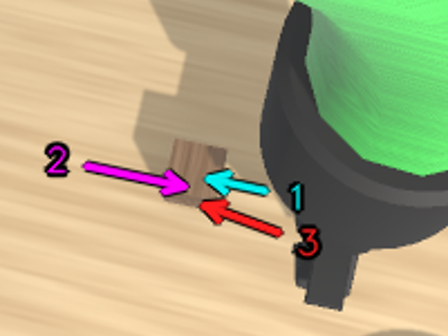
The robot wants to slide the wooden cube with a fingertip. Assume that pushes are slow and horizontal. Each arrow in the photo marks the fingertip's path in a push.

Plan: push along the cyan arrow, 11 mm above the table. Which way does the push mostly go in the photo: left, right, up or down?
left

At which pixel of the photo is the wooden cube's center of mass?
(195, 175)

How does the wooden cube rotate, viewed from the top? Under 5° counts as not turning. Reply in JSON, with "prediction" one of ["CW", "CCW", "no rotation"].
{"prediction": "no rotation"}
